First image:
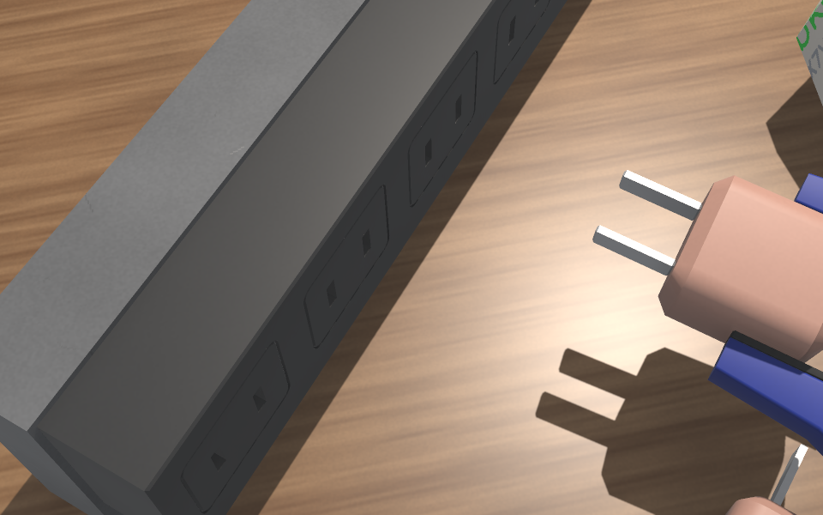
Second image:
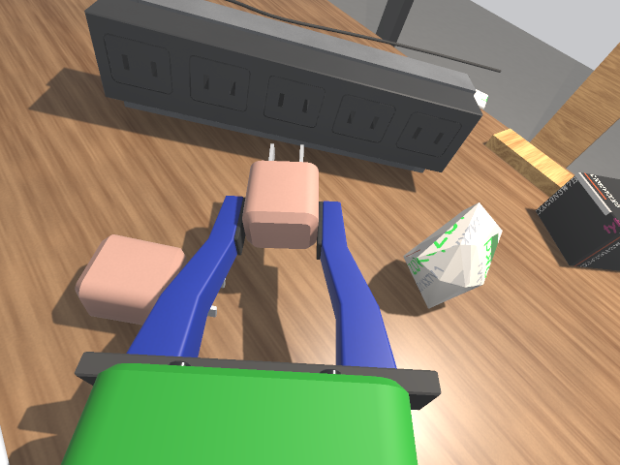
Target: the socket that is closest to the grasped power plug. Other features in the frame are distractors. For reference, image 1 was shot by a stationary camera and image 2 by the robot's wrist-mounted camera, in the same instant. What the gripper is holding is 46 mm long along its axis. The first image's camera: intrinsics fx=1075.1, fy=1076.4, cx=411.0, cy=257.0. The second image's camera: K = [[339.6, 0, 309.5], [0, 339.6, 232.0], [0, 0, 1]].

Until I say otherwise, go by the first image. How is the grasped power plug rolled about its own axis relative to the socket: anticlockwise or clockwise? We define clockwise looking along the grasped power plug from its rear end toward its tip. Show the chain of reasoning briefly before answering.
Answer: Across its tip, its midline runs from (593, 236) to (623, 175)
Matched to the socket, that would run from (594, 233) to (622, 178)
So it's rolled about 11° anticlockwise
=> anticlockwise
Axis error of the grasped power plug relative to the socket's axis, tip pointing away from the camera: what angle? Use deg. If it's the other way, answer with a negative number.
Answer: -5
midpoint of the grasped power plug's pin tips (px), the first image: (608, 205)
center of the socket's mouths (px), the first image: (443, 130)
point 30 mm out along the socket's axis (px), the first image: (576, 189)
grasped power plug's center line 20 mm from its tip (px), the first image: (704, 248)
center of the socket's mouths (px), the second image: (293, 103)
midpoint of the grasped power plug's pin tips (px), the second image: (287, 149)
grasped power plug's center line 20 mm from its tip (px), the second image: (284, 183)
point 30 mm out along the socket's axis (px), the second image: (288, 139)
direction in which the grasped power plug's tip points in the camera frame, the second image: [0.02, -0.82, 0.57]
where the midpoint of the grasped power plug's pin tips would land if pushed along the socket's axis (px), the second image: (293, 104)
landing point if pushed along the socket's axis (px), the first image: (443, 131)
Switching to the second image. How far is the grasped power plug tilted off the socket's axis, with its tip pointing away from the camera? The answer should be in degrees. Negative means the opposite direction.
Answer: -4
